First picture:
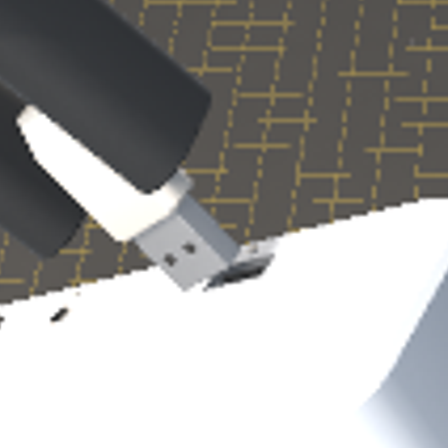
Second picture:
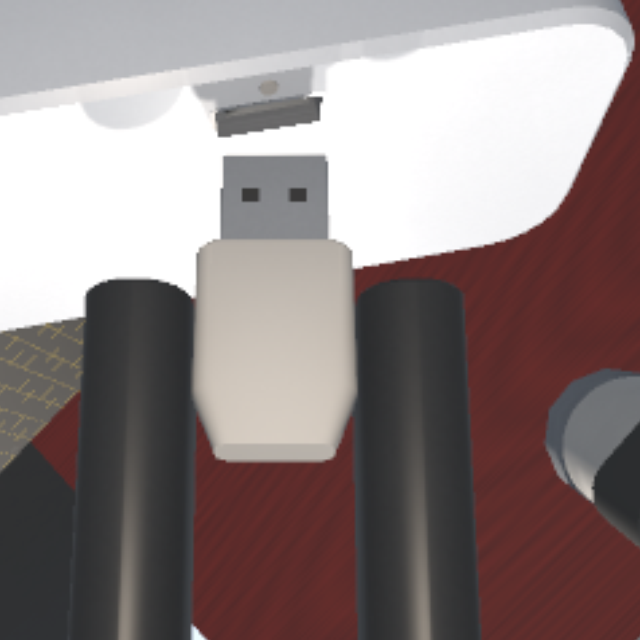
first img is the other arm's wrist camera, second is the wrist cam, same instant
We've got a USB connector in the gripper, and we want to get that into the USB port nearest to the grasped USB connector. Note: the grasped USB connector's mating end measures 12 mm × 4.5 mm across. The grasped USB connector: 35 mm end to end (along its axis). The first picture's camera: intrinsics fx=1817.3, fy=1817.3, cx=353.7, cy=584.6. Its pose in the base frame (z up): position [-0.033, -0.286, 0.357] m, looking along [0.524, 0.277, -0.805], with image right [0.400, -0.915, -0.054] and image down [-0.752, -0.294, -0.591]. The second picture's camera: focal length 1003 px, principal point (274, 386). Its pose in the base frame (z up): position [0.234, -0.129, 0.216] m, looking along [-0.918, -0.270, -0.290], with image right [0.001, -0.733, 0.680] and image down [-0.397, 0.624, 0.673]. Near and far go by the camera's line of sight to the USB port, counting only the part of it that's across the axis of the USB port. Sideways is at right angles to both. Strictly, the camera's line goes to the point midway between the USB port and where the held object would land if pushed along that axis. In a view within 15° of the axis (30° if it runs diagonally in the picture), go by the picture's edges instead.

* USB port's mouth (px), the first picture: (239, 272)
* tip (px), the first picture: (212, 271)
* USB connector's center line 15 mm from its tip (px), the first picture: (143, 199)
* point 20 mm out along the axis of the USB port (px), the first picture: (163, 170)
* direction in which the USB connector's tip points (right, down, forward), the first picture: [0.66, 0.64, 0.40]
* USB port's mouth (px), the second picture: (269, 116)
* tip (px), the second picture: (274, 165)
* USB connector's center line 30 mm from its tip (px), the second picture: (274, 404)
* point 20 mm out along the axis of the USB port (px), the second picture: (306, 267)
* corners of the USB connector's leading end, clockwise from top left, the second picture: (221, 153), (327, 153), (325, 177), (223, 177)
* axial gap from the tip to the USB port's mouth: 3.8 mm
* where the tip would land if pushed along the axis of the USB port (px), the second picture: (268, 139)
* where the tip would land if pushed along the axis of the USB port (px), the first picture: (226, 290)
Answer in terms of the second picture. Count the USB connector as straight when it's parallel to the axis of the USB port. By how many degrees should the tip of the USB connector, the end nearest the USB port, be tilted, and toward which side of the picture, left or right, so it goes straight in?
11° to the left
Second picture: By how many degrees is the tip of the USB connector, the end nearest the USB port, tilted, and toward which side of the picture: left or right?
11° to the right
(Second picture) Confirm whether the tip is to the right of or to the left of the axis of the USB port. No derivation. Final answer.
left
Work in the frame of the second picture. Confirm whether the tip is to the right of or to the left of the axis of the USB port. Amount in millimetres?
left, 0.7 mm
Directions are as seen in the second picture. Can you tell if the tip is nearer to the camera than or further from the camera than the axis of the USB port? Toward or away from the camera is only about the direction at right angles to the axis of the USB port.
further
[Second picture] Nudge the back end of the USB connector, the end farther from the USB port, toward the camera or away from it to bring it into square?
Away from it
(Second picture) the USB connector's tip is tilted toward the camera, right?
no
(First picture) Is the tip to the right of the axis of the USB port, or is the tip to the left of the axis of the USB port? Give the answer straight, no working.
left
